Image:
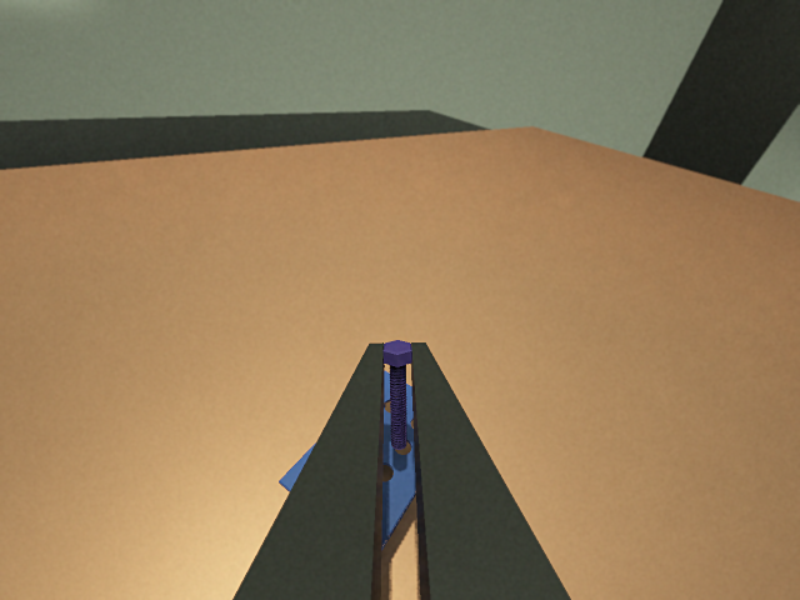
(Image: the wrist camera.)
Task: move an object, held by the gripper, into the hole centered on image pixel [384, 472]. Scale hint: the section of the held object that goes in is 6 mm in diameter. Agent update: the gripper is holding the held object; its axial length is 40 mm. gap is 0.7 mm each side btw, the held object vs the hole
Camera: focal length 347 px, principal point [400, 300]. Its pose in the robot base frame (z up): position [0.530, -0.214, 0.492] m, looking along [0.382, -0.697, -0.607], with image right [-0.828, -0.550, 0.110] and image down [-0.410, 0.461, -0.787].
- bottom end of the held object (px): [399, 444]
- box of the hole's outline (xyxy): [374, 462, 393, 481]
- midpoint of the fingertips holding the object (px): [397, 352]
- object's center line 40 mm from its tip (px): [397, 346]
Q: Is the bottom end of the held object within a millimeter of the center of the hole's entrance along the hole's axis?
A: no
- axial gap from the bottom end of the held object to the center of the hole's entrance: 15.2 mm
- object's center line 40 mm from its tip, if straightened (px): [413, 373]
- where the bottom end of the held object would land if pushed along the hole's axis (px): [394, 465]
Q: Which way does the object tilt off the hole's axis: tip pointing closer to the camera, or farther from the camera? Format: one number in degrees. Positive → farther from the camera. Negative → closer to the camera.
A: -18
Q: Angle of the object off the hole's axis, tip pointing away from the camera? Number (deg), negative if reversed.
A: -18
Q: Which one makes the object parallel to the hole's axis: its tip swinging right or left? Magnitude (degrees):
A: left, 10°
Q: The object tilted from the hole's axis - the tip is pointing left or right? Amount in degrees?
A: right, 10°
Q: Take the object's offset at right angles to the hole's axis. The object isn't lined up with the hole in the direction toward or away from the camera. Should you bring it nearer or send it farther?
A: Nearer
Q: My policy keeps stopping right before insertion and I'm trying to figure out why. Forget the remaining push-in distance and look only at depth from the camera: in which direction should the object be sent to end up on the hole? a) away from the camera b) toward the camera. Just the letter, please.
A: b
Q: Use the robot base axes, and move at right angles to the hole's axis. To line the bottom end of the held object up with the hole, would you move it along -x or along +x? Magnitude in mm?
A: +x, 1.8 mm
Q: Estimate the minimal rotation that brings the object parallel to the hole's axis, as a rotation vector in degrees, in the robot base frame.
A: [-12, -16, 0]
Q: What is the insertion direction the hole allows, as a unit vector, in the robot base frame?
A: [0.00, 0.00, -1.00]
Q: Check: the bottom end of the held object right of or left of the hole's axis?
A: right
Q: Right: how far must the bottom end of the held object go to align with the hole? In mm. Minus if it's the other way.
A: -3.6
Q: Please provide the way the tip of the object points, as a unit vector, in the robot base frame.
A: [-0.28, 0.21, -0.94]
